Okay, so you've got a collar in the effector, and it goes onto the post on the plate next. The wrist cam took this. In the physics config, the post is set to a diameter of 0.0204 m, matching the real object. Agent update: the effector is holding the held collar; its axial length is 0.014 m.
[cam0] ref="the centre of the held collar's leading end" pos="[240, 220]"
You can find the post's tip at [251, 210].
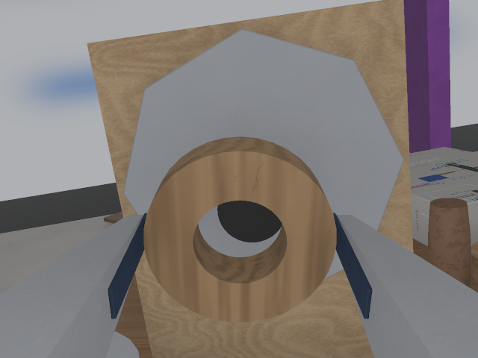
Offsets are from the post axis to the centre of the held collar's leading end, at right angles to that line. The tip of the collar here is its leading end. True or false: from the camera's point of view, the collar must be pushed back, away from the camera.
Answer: False
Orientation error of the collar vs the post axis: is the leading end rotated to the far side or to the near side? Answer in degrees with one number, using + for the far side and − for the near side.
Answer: -6.3
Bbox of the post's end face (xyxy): [217, 177, 286, 242]
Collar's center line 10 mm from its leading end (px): [240, 236]
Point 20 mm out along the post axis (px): [250, 234]
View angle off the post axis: 17.9°
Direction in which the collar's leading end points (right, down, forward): [0.00, -0.36, 0.93]
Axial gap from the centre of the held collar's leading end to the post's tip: 0.0046 m
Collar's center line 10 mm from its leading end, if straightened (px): [238, 232]
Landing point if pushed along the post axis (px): [240, 215]
